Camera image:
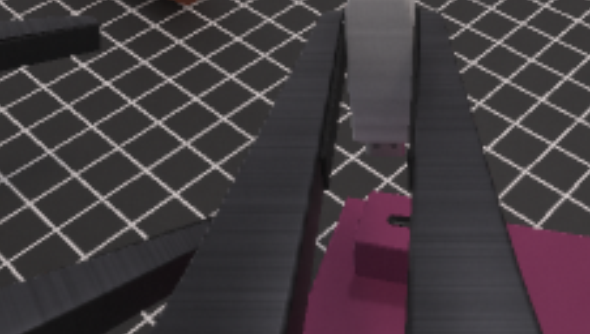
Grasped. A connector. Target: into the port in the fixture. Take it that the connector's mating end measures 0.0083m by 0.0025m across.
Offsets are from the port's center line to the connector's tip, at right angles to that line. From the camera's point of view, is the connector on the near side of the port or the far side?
The near side.

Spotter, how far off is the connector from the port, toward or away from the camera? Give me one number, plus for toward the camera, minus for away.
+6.8 mm

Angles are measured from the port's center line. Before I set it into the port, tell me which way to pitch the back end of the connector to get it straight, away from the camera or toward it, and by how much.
Away from the camera by 3.9°

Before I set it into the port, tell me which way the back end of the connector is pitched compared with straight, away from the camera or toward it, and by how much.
Toward the camera by 3.9°

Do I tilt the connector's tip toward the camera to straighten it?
Yes.

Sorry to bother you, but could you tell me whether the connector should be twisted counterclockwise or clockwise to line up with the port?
Clockwise

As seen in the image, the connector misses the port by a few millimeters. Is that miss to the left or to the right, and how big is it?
To the left, 3.7 mm
